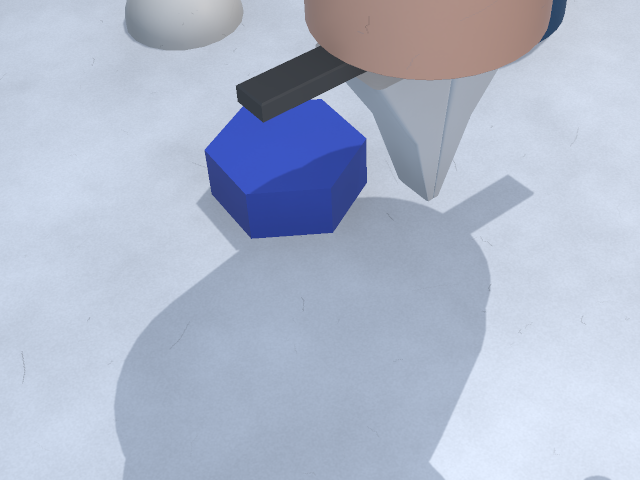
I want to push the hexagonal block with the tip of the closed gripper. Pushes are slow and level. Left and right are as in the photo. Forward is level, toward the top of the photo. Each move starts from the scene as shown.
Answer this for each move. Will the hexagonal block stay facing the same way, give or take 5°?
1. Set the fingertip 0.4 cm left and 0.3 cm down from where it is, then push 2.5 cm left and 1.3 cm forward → Yes
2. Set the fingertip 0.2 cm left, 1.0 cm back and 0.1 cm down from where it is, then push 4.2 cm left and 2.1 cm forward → No
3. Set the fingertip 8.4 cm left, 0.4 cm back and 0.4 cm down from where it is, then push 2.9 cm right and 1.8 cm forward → Yes
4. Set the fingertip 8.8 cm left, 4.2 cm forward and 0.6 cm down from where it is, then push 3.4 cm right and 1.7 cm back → Yes
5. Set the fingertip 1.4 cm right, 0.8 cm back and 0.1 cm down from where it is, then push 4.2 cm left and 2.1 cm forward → Yes
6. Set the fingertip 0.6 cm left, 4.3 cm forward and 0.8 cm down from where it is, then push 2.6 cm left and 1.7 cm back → Yes
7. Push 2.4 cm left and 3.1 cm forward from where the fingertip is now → No
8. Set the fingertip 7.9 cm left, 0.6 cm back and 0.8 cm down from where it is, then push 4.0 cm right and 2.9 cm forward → Yes
